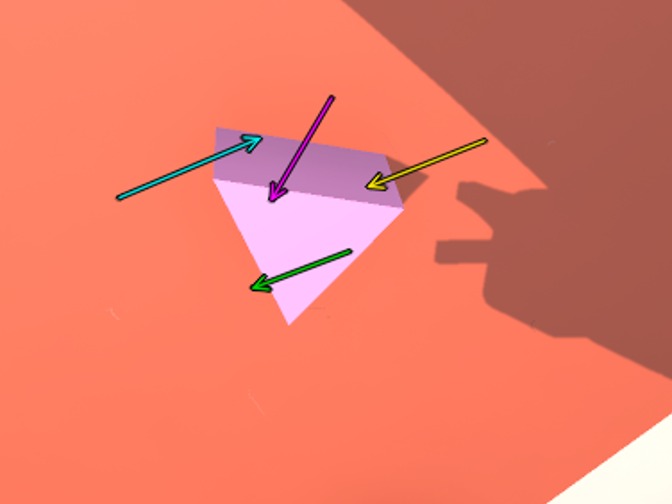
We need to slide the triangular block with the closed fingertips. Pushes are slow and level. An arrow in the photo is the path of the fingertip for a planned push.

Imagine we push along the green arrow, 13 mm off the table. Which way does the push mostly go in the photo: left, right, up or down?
left

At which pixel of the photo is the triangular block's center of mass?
[298, 210]

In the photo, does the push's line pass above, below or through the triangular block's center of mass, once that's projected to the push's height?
Below it

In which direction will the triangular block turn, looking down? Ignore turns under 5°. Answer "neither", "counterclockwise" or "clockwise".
clockwise
